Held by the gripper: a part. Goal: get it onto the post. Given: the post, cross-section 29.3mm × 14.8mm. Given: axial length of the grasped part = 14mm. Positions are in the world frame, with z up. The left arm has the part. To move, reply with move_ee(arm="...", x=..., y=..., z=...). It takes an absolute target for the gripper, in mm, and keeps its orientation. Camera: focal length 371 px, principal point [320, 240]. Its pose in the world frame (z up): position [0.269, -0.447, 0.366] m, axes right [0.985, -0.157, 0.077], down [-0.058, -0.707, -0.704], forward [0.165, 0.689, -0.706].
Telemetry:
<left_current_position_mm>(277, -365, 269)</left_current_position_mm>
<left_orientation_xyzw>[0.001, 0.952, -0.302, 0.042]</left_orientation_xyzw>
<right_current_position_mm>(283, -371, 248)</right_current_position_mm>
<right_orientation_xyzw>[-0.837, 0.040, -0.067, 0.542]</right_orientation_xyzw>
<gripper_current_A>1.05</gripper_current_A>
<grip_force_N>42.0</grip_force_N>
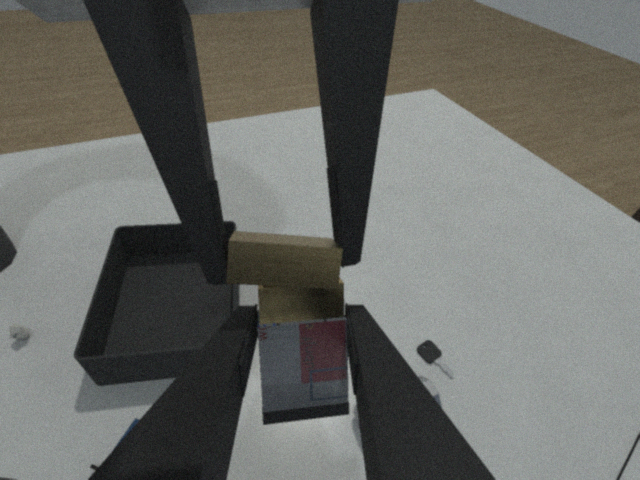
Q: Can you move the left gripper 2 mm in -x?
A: move_ee(arm="left", x=275, y=-365, z=269)
